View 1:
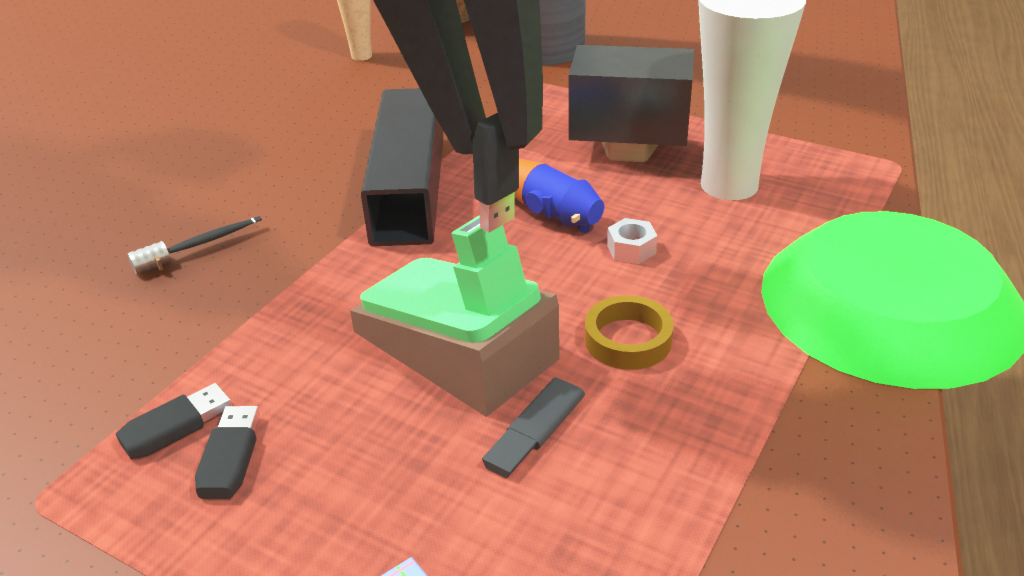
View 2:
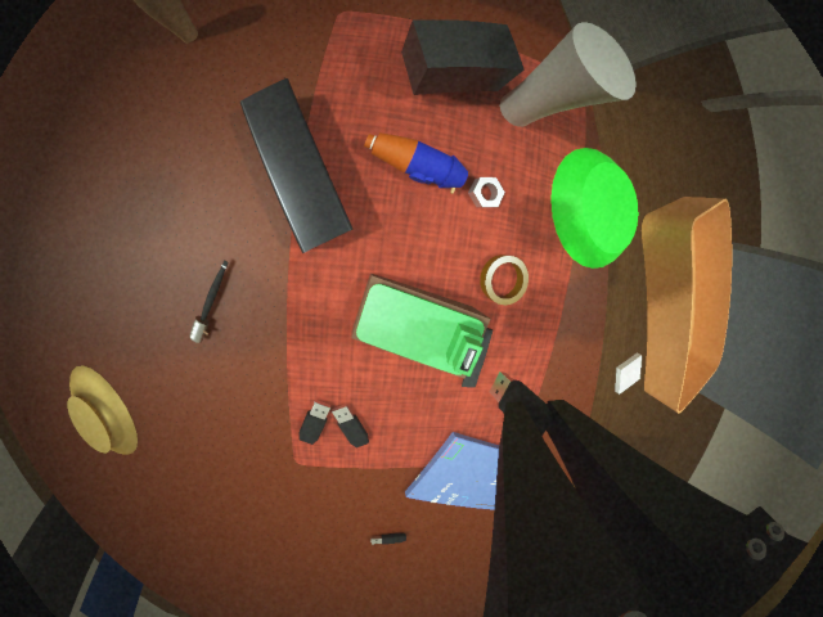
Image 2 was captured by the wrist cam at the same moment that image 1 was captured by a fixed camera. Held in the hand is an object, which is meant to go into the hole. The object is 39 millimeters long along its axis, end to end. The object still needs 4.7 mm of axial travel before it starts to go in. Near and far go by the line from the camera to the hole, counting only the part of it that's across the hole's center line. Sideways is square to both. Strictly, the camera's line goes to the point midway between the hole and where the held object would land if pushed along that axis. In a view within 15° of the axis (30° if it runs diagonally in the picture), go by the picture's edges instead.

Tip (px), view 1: (497, 223)
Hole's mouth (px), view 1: (475, 223)
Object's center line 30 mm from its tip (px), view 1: (496, 145)
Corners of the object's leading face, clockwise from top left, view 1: (479, 227), (505, 213), (514, 218), (488, 233)
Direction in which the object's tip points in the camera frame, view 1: [0.00, 0.78, 0.63]
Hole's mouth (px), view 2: (468, 360)
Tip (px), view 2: (497, 382)
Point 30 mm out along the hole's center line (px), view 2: (477, 385)
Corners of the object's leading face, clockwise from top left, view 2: (499, 370), (506, 372), (495, 393), (488, 391)
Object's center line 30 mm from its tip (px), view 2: (530, 415)
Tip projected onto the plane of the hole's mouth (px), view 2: (495, 378)
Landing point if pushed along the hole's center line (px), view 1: (500, 235)
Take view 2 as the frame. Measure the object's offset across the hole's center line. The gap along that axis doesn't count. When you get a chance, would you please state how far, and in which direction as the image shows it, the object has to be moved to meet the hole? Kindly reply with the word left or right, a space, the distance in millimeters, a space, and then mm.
left 8.6 mm
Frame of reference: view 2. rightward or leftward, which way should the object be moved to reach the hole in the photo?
leftward
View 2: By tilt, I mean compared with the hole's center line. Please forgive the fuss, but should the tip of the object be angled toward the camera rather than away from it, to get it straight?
No
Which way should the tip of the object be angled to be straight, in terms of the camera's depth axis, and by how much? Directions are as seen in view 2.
Away from the camera, 13°
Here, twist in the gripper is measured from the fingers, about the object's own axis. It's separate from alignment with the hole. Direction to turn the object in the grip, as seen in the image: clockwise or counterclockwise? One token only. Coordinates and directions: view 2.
counterclockwise
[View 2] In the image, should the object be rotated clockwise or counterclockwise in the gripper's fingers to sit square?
counterclockwise
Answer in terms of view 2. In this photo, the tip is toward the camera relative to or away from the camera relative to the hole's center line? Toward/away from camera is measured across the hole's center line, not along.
Away
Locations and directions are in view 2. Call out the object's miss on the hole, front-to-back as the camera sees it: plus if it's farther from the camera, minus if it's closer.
+15.6 mm
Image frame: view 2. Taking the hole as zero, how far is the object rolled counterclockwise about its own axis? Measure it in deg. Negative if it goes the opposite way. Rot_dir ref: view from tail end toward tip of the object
-3
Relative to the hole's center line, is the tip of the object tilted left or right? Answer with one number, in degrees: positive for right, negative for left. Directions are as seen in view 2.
-13
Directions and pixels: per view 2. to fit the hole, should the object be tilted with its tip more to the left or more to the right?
right
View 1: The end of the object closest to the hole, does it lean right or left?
It leans left.
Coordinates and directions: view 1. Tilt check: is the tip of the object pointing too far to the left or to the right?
left
